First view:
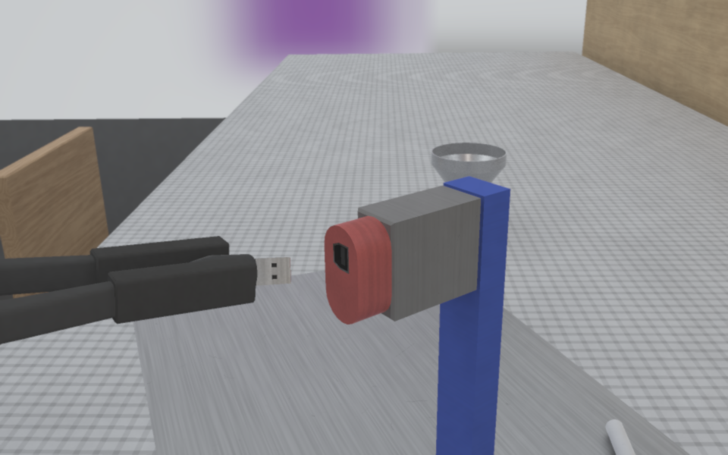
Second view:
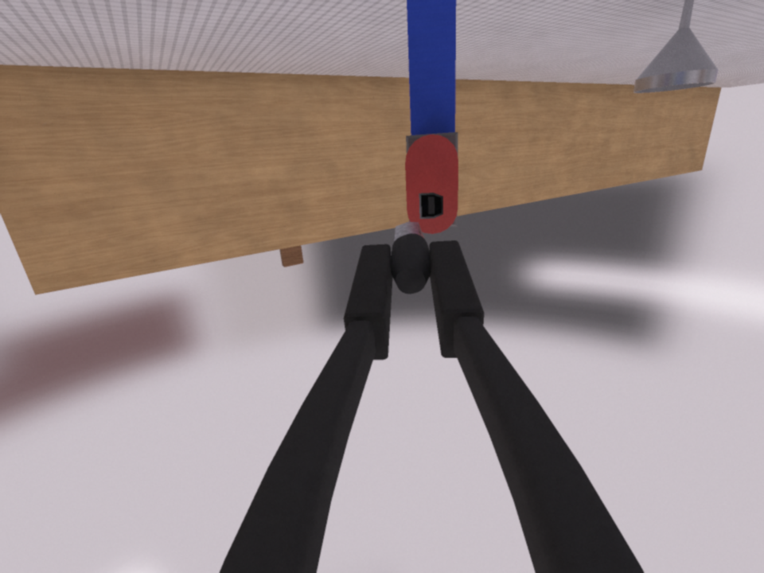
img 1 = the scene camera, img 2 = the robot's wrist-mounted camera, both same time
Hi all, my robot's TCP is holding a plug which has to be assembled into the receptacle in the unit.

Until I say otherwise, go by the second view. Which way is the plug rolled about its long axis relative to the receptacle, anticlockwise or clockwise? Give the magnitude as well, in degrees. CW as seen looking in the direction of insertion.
18° anticlockwise
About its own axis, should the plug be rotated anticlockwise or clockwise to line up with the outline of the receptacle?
clockwise
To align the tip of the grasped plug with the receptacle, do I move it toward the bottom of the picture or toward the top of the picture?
up
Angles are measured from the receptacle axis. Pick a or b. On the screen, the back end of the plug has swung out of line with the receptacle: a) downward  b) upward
a
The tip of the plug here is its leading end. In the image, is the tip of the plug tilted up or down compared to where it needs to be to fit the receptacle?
up
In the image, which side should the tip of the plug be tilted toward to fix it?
Right
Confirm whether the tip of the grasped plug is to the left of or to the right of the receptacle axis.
left
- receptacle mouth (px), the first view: (340,256)
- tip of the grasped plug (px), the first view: (285,269)
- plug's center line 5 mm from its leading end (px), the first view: (270,270)
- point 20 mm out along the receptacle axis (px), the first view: (290,272)
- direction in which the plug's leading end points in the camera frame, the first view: [0.82, -0.01, 0.57]
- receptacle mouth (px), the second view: (431,205)
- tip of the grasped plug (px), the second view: (410,233)
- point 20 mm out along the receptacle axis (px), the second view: (430,215)
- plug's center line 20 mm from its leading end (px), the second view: (410,262)
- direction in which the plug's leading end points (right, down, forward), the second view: [0.06, -0.55, 0.83]
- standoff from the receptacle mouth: 25.5 mm
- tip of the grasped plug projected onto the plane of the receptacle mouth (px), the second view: (414,218)
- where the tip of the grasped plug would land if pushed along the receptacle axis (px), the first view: (351,249)
